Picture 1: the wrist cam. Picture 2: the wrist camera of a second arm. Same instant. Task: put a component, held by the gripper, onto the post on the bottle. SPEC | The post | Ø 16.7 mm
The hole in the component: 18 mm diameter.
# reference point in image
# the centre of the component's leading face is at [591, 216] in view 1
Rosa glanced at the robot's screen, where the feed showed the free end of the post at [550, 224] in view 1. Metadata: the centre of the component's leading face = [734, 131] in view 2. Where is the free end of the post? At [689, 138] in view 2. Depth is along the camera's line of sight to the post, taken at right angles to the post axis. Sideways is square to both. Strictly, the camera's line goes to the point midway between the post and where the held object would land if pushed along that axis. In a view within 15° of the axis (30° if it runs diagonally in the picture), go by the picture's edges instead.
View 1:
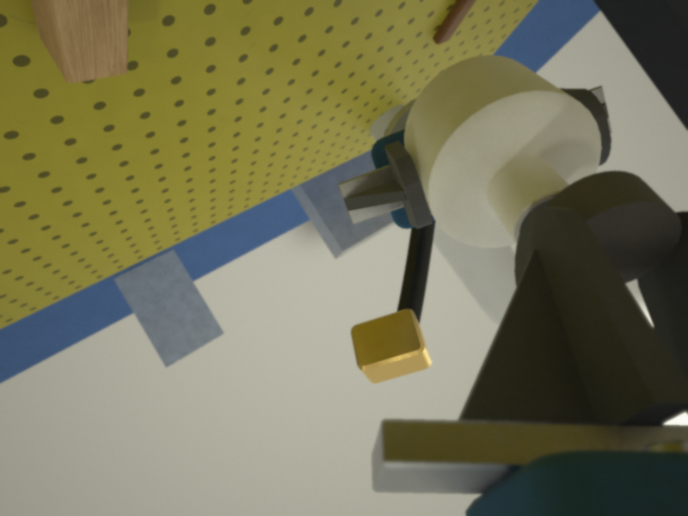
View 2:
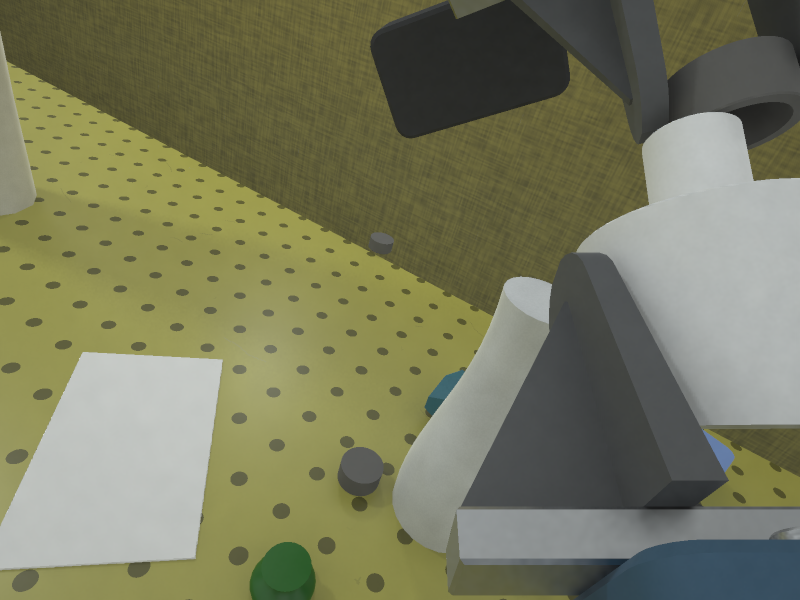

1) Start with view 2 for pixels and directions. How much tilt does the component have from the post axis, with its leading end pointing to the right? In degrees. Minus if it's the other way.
3

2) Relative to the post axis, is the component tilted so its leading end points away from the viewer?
Yes
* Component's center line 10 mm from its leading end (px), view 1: [613, 245]
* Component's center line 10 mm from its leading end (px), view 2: [722, 86]
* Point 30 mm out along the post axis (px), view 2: [668, 10]
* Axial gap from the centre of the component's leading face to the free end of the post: 1 mm
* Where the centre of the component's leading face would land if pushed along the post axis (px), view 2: [735, 136]
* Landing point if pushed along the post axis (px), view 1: [589, 213]
